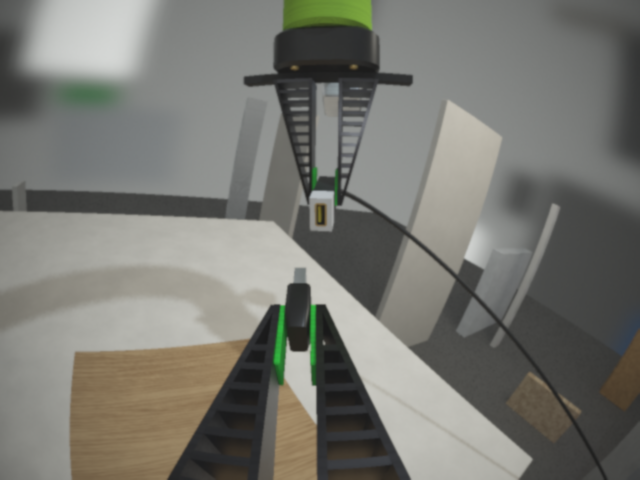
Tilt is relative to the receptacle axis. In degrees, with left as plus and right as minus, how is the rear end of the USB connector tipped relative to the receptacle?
-8°
